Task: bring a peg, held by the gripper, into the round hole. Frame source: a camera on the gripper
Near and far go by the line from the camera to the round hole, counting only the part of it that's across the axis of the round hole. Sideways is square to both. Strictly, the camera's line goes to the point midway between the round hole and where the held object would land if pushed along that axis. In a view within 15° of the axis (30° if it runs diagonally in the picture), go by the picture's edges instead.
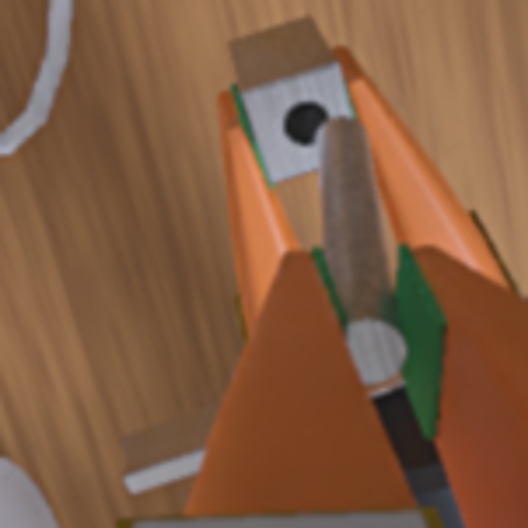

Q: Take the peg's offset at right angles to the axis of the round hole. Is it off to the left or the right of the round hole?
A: right
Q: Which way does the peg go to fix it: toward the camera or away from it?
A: Away from the camera, 3 mm.
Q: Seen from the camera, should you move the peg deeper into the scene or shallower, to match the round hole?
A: Deeper
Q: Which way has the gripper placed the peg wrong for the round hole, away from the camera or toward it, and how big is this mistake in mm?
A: Toward the camera, 3 mm.
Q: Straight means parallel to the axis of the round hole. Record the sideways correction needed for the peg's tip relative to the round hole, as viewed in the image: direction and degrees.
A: Left, 7°
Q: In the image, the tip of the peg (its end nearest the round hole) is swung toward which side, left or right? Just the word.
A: right
